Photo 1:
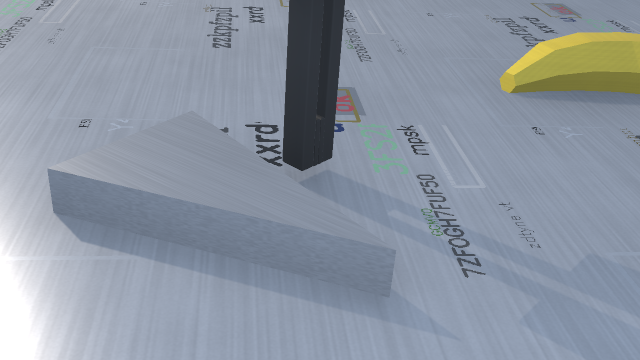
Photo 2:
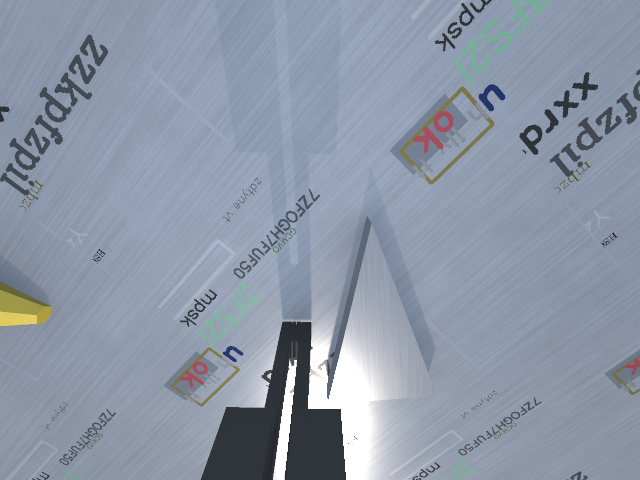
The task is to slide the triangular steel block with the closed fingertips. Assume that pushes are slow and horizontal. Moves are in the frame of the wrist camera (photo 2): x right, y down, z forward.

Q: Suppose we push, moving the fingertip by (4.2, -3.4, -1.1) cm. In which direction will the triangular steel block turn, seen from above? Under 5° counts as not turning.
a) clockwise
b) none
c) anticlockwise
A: a
